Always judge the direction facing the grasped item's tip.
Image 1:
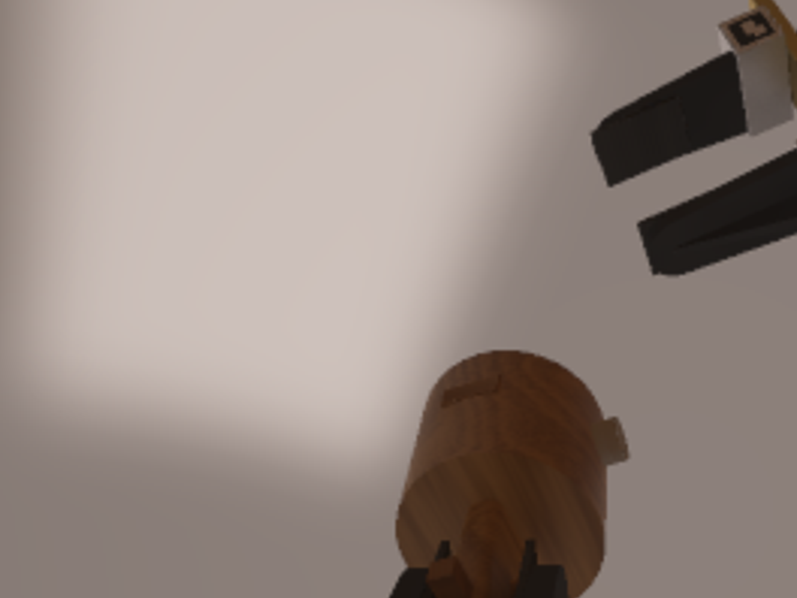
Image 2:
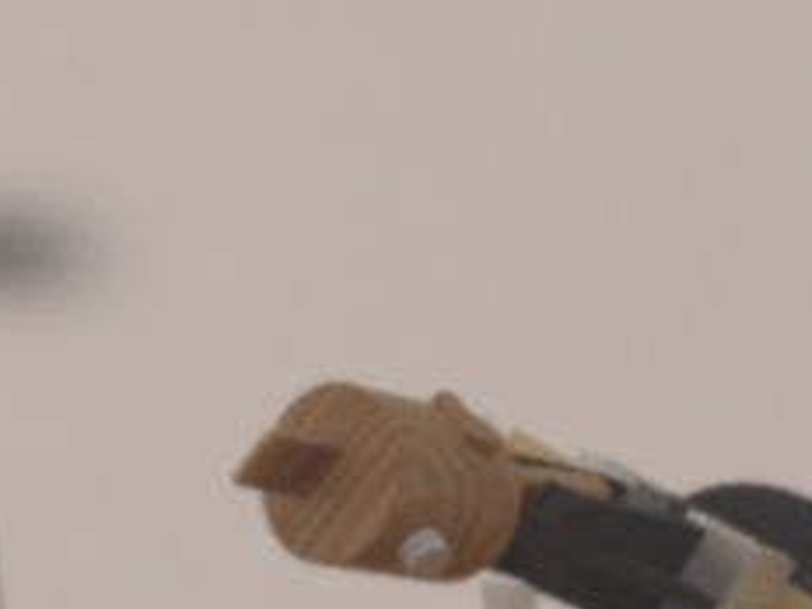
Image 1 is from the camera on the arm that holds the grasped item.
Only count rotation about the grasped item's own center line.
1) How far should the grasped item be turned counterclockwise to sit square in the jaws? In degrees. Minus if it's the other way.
16
